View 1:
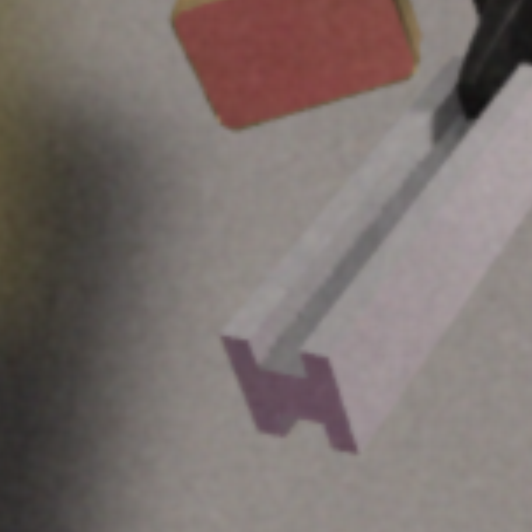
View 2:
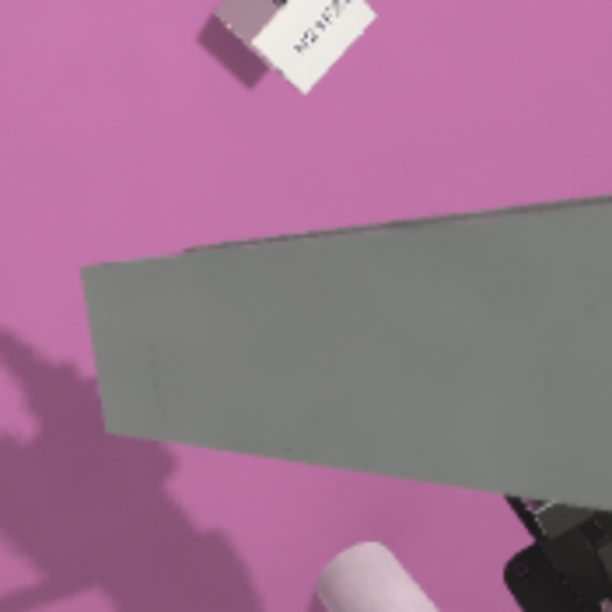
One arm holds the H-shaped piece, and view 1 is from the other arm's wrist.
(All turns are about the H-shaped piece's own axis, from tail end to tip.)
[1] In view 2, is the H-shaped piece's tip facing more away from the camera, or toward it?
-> away

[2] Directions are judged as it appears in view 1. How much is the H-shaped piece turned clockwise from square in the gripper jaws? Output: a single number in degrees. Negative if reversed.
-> 10
